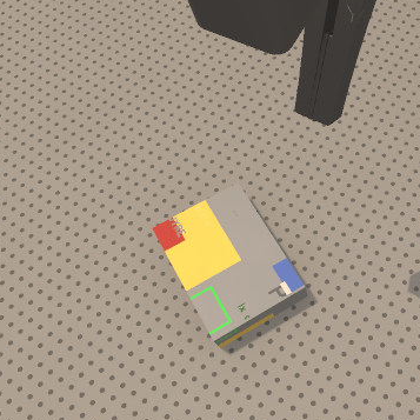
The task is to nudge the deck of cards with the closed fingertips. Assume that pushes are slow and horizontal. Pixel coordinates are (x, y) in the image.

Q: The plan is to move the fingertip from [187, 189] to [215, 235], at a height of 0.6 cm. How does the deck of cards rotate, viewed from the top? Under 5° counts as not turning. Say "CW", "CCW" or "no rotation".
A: no rotation
